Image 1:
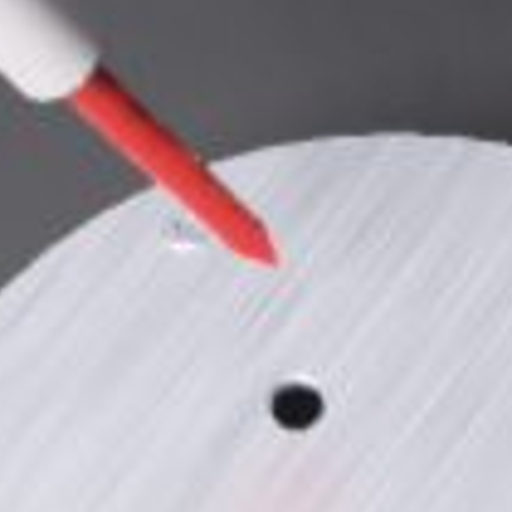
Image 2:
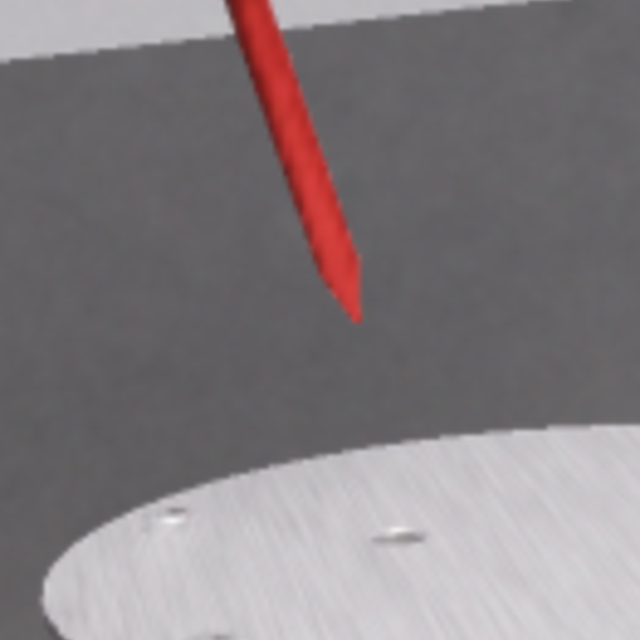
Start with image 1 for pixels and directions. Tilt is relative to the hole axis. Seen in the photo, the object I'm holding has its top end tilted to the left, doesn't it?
Yes
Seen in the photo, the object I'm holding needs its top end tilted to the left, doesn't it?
No
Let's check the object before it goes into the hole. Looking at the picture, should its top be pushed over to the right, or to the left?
Right
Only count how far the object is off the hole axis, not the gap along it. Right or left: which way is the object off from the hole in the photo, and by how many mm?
Right, 1.1 mm
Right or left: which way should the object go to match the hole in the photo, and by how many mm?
Left, 1.1 mm
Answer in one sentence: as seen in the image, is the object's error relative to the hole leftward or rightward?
Its error is rightward.
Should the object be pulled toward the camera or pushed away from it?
pulled
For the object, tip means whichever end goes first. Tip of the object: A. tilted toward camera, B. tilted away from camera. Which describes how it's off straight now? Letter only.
A
